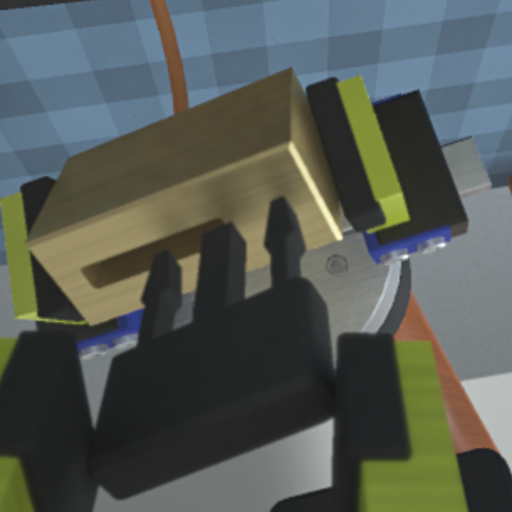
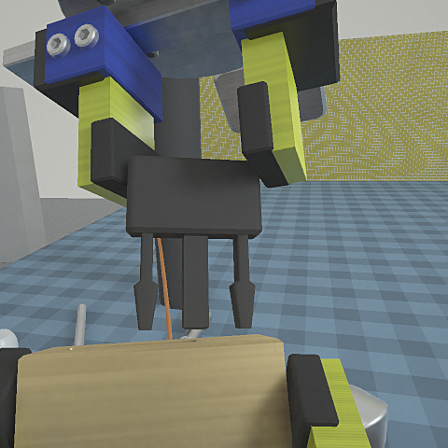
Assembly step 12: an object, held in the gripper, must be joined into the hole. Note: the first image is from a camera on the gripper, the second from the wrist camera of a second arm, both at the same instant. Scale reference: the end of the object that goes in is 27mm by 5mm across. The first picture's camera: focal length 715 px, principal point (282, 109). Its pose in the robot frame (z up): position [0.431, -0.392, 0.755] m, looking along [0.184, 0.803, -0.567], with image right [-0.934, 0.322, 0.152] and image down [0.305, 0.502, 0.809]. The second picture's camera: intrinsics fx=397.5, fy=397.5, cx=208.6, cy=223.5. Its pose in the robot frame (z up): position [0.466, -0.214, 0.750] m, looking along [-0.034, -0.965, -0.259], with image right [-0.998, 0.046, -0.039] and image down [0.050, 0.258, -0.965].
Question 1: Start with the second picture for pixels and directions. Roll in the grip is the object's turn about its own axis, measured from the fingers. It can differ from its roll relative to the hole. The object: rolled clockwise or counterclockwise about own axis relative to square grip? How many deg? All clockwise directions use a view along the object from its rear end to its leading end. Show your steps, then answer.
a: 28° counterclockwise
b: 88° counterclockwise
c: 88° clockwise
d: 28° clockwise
Across its leading end, its midline runs from (138, 330) to (249, 328)
Square in the fingers, that would run from (145, 329) to (249, 328)
So it's rolled about 28° counterclockwise
Final answer: a
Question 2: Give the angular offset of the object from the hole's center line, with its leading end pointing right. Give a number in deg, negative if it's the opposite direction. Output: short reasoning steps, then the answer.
Leading end at (195, 329)
30 mm back along its center line: (194, 197)
If it were straight, that would be at (188, 197)
The difference has a component of 5.4 px right
At about 4.24 px/mm, that's 5.4 / 4.24 = 1.3 mm
Its rear end leans asin(1.3 / 30) = 2° that way, so its leading end points left
Final answer: -2
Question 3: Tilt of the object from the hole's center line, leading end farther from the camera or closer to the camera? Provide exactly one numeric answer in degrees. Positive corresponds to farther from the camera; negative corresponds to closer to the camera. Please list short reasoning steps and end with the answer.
If it were straight, the object would be seen about 88° from end-on
It's seen about 88° from end-on
Its rear end leans 88 - 88 = 0°
Final answer: 0
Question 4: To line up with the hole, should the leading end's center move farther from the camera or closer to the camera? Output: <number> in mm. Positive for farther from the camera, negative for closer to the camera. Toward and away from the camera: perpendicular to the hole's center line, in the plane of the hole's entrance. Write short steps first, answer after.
The second picture: leading end at (195, 329), hole at (132, 344)
The first picture: leading end at (224, 236), hole at (155, 254)
Let g be the gap along the axis, d the offset away from the second picture's camera, and s the offset to the right in the second picture
s ≈ 13.6 mm
In the second picture it looks 2.4 mm out along the axis: 1.0 g + 0.06 d = 2.4
In the first picture it looks 10.0 mm across the axis (right is positive): -0.67 d + 0.75 s = 10.0
Solving: g = 2.4 mm, d = 0.3 mm
Final answer: -0.3
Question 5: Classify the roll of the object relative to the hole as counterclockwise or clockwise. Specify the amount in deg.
4° counterclockwise
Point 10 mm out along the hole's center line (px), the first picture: (145, 296)
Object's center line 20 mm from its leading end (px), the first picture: (217, 327)
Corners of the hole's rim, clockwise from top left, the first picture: (78, 268), (220, 216), (235, 240), (95, 290)
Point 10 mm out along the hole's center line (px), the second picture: (131, 297)
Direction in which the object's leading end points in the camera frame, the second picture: [0.01, 0.97, -0.23]
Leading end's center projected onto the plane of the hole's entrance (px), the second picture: (195, 340)
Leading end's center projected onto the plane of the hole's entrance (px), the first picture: (226, 227)
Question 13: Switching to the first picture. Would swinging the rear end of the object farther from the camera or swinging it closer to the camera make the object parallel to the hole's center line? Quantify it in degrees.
2° farther
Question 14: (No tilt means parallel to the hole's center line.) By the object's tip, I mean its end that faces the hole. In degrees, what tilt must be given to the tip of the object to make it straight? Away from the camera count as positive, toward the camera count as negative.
-2°
